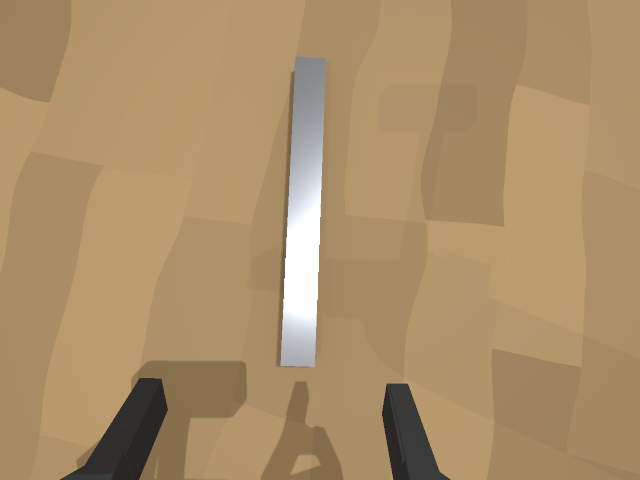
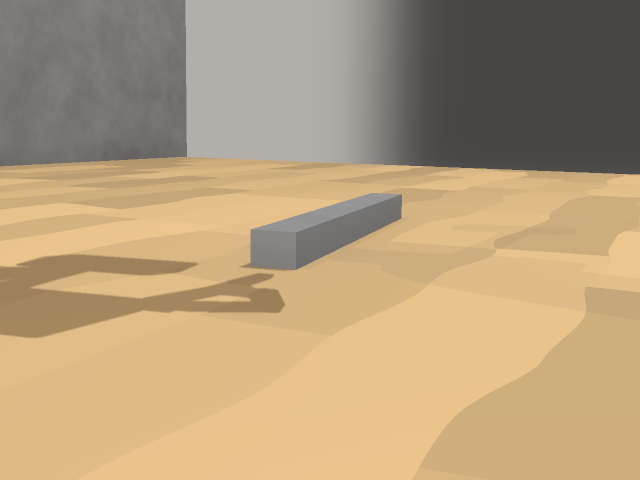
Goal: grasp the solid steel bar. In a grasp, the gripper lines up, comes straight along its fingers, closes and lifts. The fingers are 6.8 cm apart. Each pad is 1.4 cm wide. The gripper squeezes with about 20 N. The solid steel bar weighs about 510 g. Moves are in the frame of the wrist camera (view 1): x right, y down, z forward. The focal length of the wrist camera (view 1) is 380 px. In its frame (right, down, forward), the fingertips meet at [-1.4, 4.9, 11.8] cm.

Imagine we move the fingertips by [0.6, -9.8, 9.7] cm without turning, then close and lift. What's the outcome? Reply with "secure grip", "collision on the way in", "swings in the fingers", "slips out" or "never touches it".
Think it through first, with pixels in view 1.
Open fingertips: [246, 151] and [365, 155]
Their height above the table: 4.4 cm
Way in: clear.
Between the pads: nothing. They close 3.0 cm short of it.
Answer: never touches it
